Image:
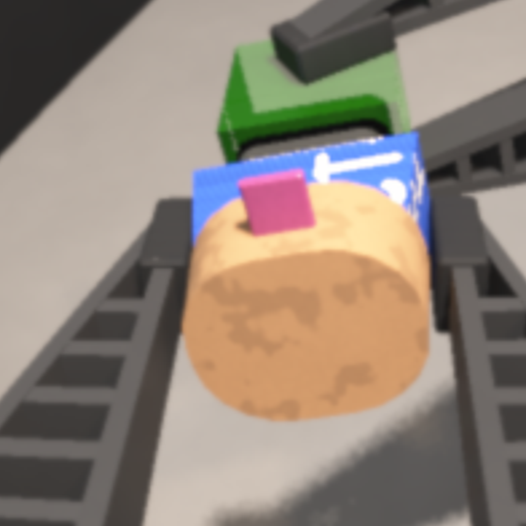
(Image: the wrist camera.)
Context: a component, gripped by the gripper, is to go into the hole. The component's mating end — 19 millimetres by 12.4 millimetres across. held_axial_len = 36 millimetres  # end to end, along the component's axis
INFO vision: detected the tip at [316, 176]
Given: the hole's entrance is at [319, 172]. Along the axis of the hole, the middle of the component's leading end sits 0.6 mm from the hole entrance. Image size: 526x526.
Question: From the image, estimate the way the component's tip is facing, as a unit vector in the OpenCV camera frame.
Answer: [-0.02, -0.50, 0.86]
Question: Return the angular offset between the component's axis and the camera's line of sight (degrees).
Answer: 29
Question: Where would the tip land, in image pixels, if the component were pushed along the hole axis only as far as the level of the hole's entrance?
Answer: [317, 173]
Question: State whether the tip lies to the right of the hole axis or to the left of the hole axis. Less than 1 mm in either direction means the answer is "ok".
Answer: ok
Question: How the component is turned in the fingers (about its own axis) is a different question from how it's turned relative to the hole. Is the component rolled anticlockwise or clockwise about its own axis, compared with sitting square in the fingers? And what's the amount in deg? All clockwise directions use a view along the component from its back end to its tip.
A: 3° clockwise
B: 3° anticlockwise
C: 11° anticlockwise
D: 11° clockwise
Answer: C
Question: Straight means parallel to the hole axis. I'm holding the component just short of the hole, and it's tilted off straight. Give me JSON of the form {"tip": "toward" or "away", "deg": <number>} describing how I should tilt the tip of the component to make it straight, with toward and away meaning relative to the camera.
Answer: {"tip": "toward", "deg": 4}
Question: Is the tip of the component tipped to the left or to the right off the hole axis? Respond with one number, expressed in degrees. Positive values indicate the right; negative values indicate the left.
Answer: 0
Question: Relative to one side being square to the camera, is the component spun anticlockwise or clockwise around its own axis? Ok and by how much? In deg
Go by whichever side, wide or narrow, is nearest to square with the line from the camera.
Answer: 15° anticlockwise
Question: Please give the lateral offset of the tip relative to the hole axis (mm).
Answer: 0.4
